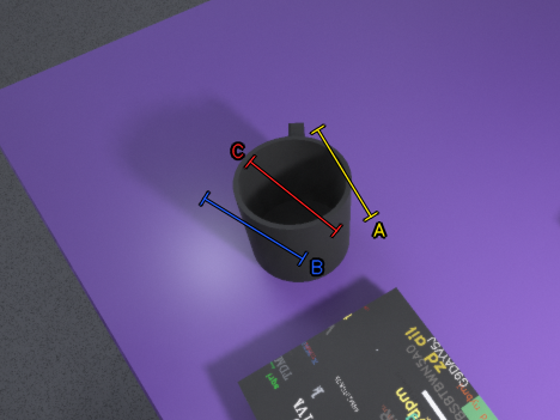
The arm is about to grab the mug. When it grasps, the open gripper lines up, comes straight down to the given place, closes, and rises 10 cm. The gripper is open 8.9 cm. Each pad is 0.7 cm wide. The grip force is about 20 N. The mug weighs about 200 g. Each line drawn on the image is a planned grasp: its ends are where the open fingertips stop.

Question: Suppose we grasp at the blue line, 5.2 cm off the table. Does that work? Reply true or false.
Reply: false
